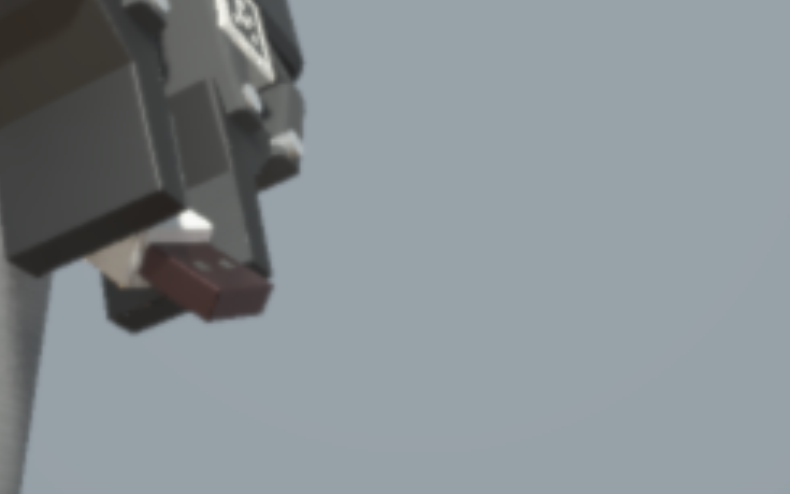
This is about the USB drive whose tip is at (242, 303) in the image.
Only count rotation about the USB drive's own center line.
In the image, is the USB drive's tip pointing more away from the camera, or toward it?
Toward
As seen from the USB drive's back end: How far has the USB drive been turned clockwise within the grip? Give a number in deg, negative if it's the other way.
22.5
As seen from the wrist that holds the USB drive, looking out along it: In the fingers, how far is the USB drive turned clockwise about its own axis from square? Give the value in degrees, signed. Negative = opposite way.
22.5
